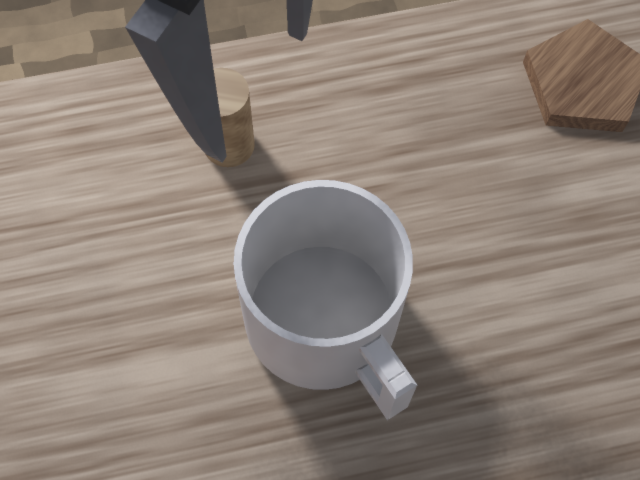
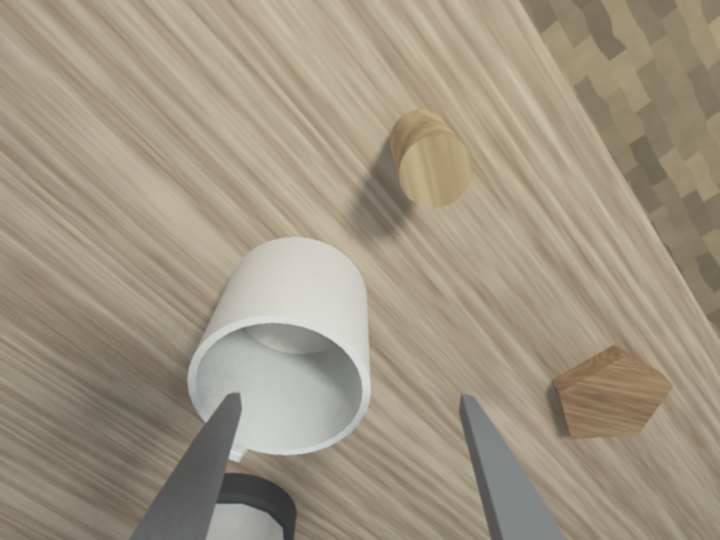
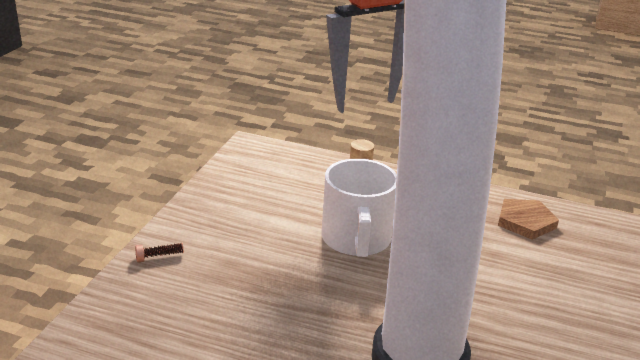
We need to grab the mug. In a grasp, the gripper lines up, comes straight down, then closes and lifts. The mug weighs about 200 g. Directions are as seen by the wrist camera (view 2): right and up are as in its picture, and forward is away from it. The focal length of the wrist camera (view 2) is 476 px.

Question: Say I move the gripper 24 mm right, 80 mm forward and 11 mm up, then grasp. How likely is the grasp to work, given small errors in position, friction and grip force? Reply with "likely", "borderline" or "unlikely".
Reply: borderline

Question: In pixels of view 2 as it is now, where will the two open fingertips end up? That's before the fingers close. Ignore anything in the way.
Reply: (336, 329) and (474, 331)

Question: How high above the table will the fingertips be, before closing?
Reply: 60 mm

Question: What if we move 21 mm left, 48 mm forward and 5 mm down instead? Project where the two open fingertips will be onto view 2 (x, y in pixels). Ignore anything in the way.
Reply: (217, 380) and (380, 382)

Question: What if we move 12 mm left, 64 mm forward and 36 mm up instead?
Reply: (250, 275) and (400, 277)

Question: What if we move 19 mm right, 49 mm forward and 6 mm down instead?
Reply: (320, 380) and (481, 382)

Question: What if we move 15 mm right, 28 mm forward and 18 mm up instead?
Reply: (305, 327) and (486, 329)
